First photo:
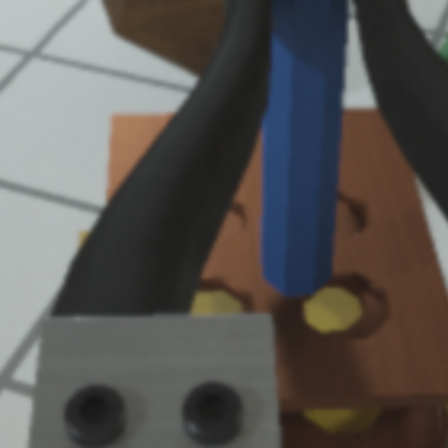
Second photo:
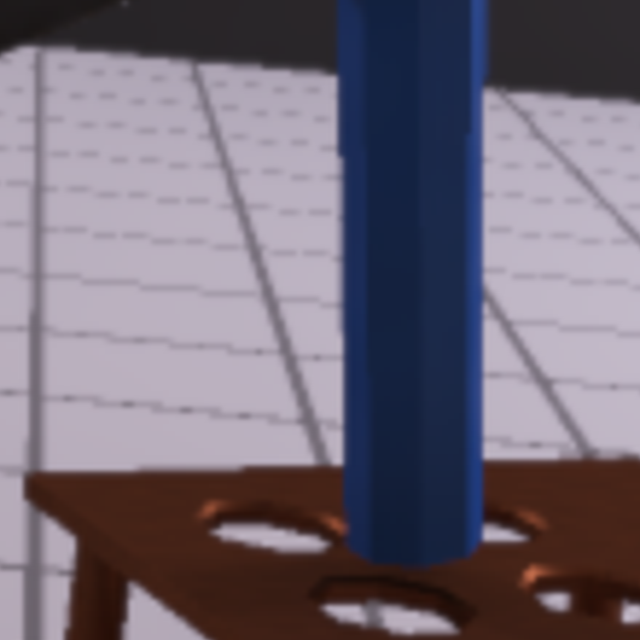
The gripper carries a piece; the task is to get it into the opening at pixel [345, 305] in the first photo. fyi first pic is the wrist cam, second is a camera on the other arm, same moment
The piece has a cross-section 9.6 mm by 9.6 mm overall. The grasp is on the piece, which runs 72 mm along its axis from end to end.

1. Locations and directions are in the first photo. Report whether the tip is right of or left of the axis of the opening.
left
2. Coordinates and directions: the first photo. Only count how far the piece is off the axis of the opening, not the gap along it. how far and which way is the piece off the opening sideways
7 mm left
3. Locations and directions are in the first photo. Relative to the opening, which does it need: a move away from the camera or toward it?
toward
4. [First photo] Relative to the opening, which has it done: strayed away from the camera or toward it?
away
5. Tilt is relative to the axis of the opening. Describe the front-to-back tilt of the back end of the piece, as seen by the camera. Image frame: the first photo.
Leaning toward the camera
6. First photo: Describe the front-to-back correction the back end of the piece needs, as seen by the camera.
Leaning away from the camera
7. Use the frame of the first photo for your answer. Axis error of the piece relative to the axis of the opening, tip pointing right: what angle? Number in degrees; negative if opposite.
-1
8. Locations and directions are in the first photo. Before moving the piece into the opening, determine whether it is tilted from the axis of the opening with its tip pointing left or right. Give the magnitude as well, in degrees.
left, 1°
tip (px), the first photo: (296, 265)
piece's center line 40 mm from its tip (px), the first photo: (305, 53)
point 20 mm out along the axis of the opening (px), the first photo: (351, 186)
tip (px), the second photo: (413, 542)
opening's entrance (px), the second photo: (392, 603)
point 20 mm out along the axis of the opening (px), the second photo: (434, 343)
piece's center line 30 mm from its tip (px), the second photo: (411, 159)
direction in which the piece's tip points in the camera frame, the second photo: [0.09, 0.92, 0.39]
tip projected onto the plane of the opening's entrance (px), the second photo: (408, 572)
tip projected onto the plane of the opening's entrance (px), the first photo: (295, 279)
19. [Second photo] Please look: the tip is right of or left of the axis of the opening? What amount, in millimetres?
right, 1 mm
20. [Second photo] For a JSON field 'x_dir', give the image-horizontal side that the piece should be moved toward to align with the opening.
left
